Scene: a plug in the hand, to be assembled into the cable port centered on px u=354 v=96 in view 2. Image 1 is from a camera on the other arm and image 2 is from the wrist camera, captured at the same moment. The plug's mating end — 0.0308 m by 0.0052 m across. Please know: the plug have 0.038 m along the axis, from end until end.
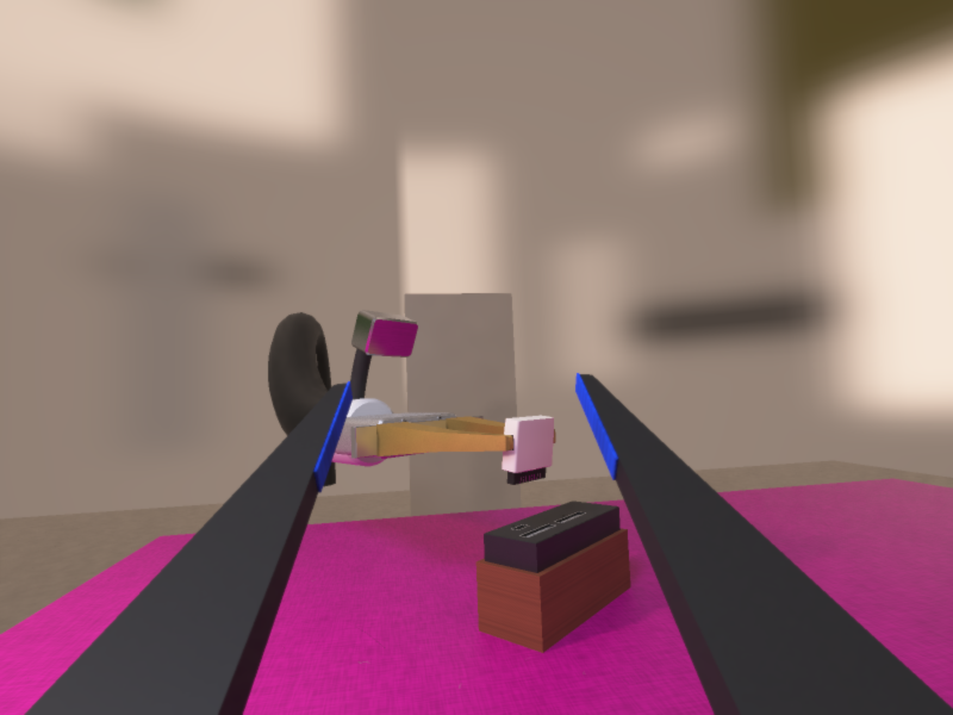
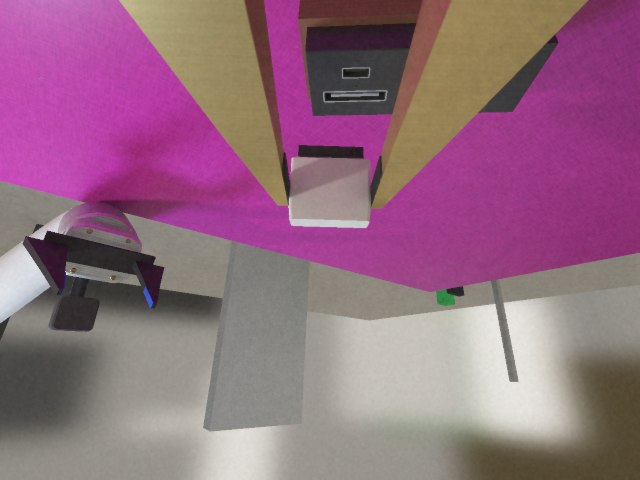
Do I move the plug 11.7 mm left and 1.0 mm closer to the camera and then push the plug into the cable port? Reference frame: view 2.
No. That move goes the wrong way. Tilt the plug's rear end 8° closer to the camera, pivoting on its leading end. Turn it 4° counterclockwise, as seen from its rear end. Shift the plug 11.7 mm right and 1.0 mm closer to the camera. Then guide it straight in.
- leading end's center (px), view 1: (526, 480)
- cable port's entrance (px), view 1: (538, 530)
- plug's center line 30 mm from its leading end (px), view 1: (529, 431)
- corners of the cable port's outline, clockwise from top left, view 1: (520, 535), (548, 524), (555, 525), (527, 537)
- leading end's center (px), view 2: (330, 148)
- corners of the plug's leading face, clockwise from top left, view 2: (298, 144), (363, 146), (362, 152), (299, 150)
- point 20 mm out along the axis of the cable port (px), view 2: (355, 126)
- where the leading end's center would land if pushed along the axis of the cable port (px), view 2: (332, 98)
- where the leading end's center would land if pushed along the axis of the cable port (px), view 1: (529, 535)
